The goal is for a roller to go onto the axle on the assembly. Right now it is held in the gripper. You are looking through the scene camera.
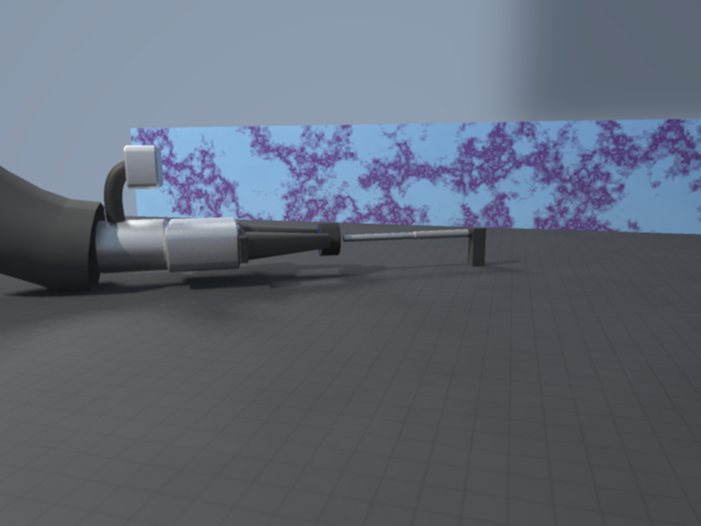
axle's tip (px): (343, 238)
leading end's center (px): (338, 238)
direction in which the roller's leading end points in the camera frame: [0.98, -0.05, 0.20]
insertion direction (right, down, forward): [0.97, -0.05, 0.24]
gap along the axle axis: 5 mm
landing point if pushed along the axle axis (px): (343, 238)
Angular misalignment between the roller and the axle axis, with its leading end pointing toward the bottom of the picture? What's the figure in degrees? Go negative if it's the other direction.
0
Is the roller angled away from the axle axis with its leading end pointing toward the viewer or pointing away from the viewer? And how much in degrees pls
toward, 2 degrees
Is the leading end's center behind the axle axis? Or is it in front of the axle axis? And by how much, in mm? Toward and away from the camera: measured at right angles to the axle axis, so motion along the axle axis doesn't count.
Unclear from this view: probably between 1 mm in front and 16 mm behind. A closer look or another angle would help.
